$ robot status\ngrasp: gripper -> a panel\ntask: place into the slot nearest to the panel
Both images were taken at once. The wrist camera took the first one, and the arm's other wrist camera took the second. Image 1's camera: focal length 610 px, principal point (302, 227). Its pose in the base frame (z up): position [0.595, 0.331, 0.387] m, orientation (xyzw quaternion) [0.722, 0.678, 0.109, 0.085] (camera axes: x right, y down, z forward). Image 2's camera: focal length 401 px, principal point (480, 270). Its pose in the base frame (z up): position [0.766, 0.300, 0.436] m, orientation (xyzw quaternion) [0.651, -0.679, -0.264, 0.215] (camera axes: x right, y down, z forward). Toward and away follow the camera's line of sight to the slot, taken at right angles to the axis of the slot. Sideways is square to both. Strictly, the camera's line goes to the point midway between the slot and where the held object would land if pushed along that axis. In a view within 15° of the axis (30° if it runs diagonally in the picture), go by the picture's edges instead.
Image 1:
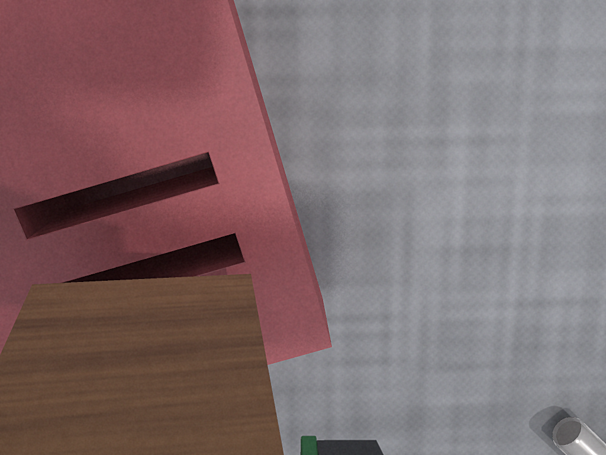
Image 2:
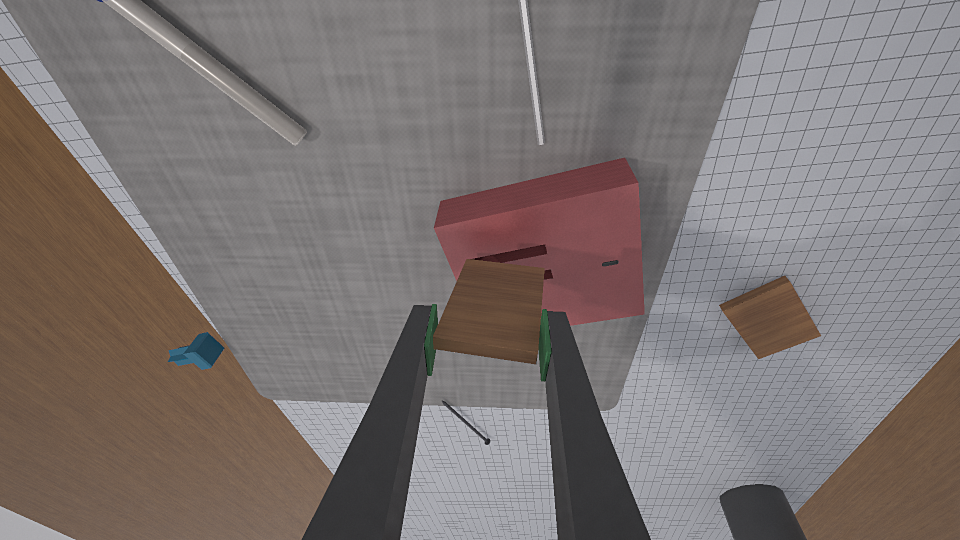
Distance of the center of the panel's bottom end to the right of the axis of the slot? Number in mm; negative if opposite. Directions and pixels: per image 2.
-1.9
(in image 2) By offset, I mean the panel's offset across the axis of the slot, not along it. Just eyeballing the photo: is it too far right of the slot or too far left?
It's too far left.
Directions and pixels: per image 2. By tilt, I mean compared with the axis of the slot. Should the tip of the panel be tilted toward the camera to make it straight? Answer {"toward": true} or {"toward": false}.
{"toward": true}
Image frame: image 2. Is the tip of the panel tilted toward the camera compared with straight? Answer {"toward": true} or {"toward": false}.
{"toward": false}
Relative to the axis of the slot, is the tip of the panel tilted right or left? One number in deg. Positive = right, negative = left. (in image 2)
7
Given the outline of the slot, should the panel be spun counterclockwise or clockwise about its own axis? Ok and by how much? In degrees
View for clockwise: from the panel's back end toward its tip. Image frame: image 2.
17 degrees counterclockwise
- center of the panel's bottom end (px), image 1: (145, 292)
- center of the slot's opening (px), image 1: (146, 274)
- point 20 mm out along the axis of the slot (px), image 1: (122, 314)
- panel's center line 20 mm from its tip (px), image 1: (137, 357)
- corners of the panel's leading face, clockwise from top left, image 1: (32, 283), (250, 273), (250, 300), (37, 312)
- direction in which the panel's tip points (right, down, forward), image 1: [-0.17, -0.42, 0.89]
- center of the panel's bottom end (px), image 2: (504, 268)
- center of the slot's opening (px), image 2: (508, 256)
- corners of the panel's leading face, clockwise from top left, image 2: (466, 258), (544, 267), (543, 278), (466, 268)
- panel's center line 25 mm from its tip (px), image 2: (497, 295)
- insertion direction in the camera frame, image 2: [0.05, -0.64, 0.77]
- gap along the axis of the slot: 9.6 mm
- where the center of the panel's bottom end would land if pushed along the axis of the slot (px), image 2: (504, 256)
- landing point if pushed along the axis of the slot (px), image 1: (155, 274)
